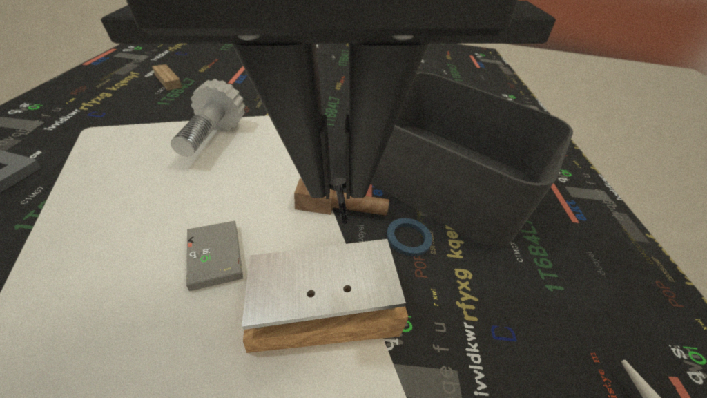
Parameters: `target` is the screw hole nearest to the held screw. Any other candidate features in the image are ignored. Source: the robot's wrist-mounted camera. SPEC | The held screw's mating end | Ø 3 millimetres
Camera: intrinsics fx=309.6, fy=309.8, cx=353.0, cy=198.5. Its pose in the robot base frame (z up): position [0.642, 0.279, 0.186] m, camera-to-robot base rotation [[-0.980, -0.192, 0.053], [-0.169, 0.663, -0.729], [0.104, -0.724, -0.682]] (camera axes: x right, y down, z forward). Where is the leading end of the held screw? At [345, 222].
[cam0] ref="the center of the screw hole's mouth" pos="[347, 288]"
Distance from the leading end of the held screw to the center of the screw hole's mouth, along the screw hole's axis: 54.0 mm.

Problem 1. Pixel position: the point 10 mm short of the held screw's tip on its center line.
[341, 202]
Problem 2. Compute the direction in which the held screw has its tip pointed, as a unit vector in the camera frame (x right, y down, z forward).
[0.14, 0.86, 0.49]
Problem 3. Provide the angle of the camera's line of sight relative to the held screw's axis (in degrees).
57
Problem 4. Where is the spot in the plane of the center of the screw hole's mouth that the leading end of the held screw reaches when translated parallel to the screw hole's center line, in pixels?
[347, 287]
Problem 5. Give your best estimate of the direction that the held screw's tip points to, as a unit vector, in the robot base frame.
[-0.28, 0.19, -0.94]
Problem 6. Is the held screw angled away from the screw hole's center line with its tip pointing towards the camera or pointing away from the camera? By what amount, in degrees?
15° towards
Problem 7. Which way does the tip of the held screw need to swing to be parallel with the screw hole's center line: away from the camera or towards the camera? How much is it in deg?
15° away
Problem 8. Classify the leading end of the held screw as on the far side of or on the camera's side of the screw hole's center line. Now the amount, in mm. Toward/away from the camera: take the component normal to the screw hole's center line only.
1 mm to the far side
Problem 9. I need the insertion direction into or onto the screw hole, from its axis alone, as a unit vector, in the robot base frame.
[-0.10, -0.03, -0.99]
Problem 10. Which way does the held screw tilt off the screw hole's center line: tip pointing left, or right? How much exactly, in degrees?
7° right
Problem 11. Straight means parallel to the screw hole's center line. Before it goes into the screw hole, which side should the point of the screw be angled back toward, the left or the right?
It should be angled back toward the left.
